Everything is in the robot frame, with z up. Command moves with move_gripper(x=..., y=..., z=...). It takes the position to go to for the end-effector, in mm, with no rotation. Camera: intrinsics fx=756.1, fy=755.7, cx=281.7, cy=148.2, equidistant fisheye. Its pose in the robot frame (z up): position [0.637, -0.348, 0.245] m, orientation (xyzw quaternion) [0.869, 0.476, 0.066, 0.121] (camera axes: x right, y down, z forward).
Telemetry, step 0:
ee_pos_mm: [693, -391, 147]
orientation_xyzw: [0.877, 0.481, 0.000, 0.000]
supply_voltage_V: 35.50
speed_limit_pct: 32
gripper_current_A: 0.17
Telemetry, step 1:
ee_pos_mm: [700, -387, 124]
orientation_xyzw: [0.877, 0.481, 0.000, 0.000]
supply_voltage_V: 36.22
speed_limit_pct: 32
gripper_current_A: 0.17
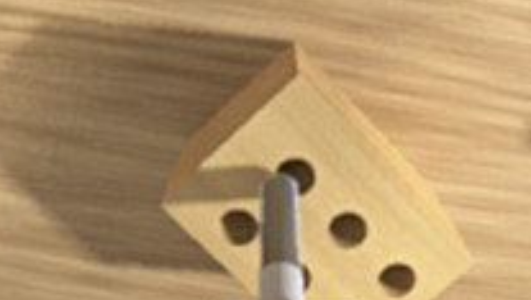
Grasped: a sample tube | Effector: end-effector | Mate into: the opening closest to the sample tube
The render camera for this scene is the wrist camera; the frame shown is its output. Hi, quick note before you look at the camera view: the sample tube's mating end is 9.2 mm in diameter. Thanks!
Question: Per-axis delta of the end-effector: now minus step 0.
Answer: [7, 4, -23]
